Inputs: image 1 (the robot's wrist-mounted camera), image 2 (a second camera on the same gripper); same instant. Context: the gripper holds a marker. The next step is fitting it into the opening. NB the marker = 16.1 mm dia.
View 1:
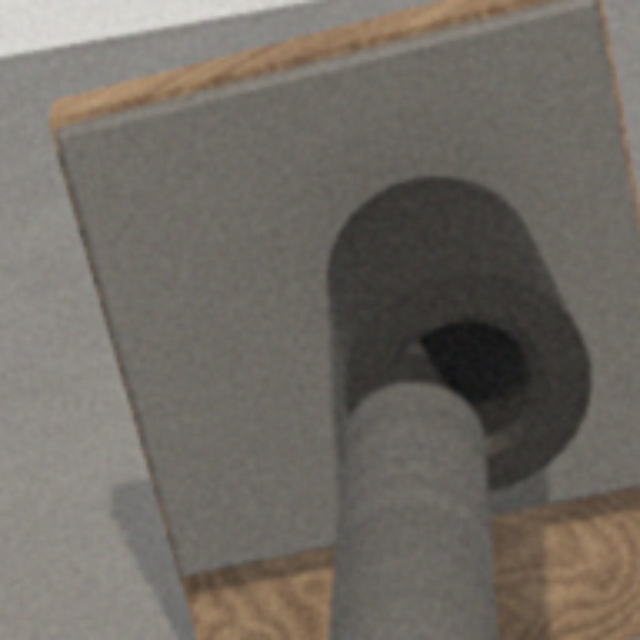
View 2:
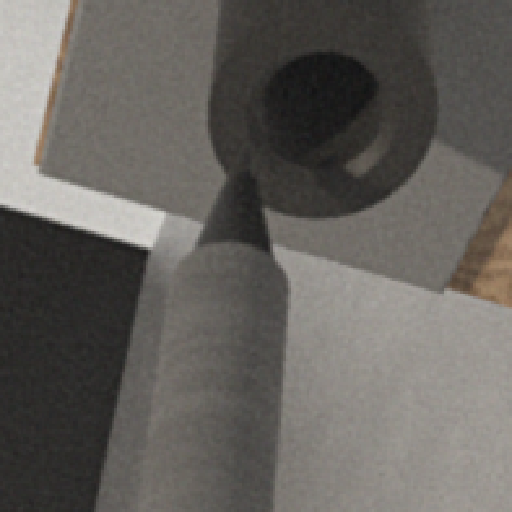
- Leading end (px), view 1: [414, 347]
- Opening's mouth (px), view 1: [467, 387]
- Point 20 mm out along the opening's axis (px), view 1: [487, 451]
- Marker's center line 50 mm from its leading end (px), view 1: [412, 541]
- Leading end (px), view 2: [244, 153]
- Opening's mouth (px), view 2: [321, 119]
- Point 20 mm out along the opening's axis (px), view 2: [319, 201]
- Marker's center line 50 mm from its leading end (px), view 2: [215, 417]
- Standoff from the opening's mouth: 4.7 mm
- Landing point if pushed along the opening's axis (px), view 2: [246, 134]
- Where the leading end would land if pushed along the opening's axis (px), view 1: [411, 333]

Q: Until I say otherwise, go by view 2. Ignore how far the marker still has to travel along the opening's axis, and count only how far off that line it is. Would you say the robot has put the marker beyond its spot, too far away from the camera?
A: Yes

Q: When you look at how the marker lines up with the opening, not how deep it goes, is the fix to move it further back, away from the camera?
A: No

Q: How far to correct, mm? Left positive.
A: -10.6 mm

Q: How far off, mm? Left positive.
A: 10.6 mm

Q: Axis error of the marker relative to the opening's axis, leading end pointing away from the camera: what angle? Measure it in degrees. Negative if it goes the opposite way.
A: -6.0

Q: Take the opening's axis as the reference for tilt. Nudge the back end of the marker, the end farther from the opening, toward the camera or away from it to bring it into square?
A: Toward the camera
